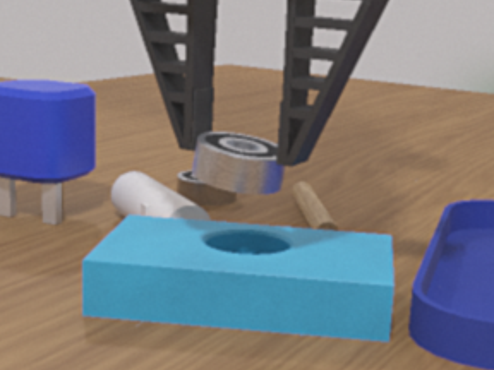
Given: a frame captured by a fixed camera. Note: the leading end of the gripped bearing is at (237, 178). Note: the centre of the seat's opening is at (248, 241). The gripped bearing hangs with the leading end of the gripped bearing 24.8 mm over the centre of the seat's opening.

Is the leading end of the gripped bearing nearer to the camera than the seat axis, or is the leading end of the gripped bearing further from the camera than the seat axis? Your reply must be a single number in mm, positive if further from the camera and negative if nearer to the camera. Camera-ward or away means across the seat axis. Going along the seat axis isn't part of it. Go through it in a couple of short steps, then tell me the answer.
Lower end at (237, 178), seat at (248, 241)
Gap along the axis ≈ 24.8 mm
Pushed straight in, it lands at (233, 256)
Its miss has a component of 15.6 px nearer to the camera
Scale that way ≈ 0.87 px/mm
Offset = 15.6 / 0.87 = 17.9 mm
Answer: -17.9

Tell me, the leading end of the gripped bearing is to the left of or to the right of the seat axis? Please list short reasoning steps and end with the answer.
Lower end at (237, 178), seat at (248, 241)
Gap along the axis ≈ 24.8 mm
Pushed straight in, it lands at (233, 256)
Its miss has a component of 13.6 px to the left
Scale that way ≈ 3.12 px/mm
Offset = 13.6 / 3.12 = 4.4 mm
Answer: left

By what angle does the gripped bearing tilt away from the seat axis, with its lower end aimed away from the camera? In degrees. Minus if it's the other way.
4

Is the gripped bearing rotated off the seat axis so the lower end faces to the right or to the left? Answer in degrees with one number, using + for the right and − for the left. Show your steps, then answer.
Lower end at (237, 178)
10 mm back along its center line: (242, 147)
If it were straight, that would be at (238, 146)
The difference has a component of 4.4 px to the right
At about 3.32 px/mm, that's 4.4 / 3.32 = 1.3 mm
Its tail end leans asin(1.3 / 10) = 7° that way, so its lower end points to the left
Answer: -7
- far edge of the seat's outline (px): (248, 230)
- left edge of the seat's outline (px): (205, 239)
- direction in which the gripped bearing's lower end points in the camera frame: [-0.20, 0.92, 0.33]
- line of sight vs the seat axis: 74 deg
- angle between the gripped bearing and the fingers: 8 deg
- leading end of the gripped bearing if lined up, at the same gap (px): (251, 167)
